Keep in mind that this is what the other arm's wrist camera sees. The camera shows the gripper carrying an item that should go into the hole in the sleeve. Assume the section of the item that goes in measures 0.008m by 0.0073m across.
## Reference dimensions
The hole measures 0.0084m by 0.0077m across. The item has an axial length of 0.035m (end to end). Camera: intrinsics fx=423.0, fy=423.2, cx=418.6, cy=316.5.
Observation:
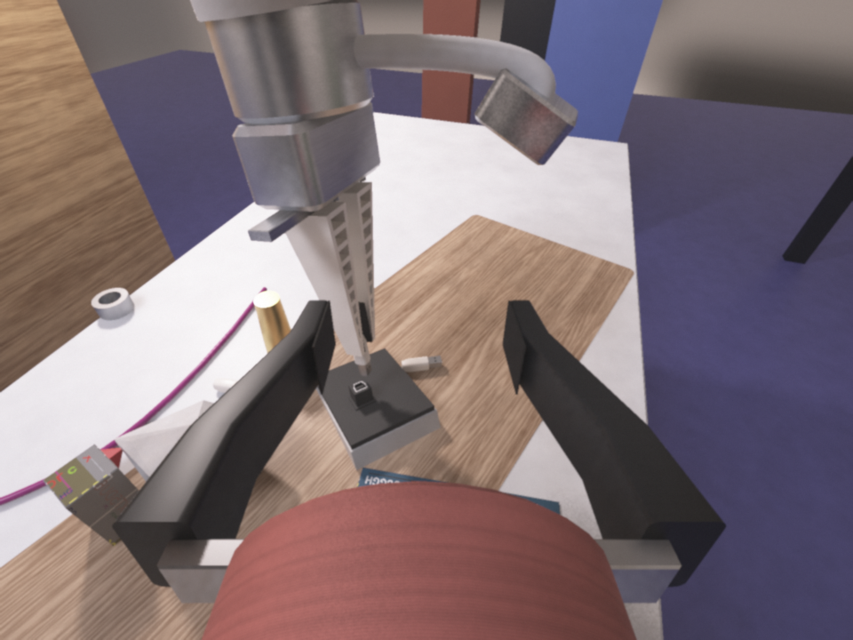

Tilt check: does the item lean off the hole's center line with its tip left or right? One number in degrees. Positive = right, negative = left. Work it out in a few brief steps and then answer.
Tip at [365, 372]
10 mm back along its center line: [363, 362]
If it were straight, that would be at [363, 362]
The difference has a component of 0.4 px left
At about 1.32 px/mm, that's 0.4 / 1.32 = 0.3 mm
Its tail end leans asin(0.3 / 10) = 2° that way, so its tip points right
Final answer: 2
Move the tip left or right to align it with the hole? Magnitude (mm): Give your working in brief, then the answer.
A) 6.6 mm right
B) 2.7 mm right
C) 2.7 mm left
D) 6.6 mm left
Tip at [365, 372], hole at [359, 386]
Gap along the axis ≈ 7.5 mm
Pushed straight in, it lands at [367, 379]
Its miss has a component of 8.5 px right
Scale that way ≈ 1.29 px/mm
Offset = 8.5 / 1.29 = 6.6 mm
Final answer: D
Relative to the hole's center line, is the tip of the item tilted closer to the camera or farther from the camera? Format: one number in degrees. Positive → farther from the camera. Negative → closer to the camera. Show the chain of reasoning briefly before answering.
Tip at [365, 372]
10 mm back along its center line: [363, 362]
If it were straight, that would be at [363, 362]
The difference has a component of 0.1 px closer to the camera
At about 0.82 px/mm, that's 0.1 / 0.82 = 0.1 mm
Its tail end leans asin(0.1 / 10) = 1° that way, so its tip points farther from the camera
Final answer: 1
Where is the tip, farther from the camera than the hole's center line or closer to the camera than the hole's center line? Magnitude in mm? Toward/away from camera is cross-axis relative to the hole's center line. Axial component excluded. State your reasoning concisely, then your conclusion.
Tip at [365, 372], hole at [359, 386]
Gap along the axis ≈ 7.5 mm
Pushed straight in, it lands at [367, 379]
Its miss has a component of 4.6 px farther from the camera
Scale that way ≈ 0.85 px/mm
Offset = 4.6 / 0.85 = 5.4 mm
Final answer: 5.4 mm farther
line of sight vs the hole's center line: 48°
